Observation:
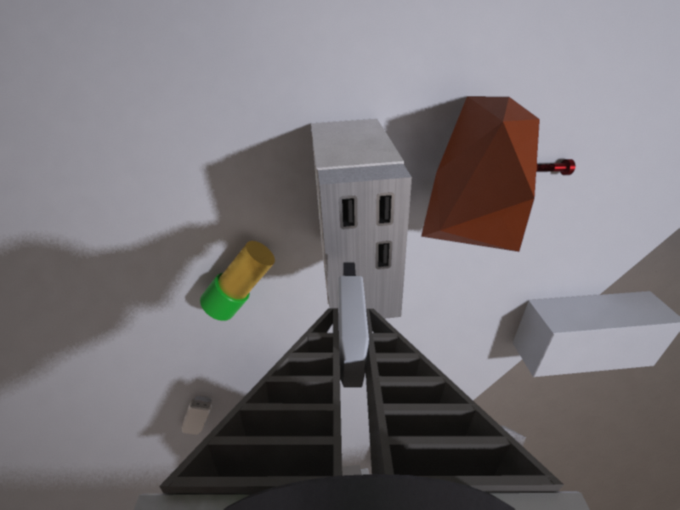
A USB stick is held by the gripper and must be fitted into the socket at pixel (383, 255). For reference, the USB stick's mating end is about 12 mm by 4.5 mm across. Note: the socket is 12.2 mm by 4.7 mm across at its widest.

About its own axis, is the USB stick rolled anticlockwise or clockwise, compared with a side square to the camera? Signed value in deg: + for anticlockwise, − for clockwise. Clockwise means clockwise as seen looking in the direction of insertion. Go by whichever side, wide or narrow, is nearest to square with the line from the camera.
-5

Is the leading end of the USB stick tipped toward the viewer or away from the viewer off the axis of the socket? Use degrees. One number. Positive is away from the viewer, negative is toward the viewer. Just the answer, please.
1

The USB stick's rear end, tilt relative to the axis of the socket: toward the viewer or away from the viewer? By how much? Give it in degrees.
toward, 1°

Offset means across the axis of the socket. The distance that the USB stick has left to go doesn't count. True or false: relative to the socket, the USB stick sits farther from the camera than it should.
False

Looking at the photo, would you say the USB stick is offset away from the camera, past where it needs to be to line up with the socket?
No

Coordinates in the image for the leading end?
(348, 274)

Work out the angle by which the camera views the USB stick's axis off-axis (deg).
39°

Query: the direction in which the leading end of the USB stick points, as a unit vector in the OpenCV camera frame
[-0.01, -0.58, 0.81]

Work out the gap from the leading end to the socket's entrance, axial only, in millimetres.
11.6 mm

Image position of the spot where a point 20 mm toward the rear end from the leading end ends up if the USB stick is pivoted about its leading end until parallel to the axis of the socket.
(355, 310)

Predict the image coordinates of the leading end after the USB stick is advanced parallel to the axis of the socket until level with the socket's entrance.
(345, 256)

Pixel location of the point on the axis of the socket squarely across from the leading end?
(389, 272)
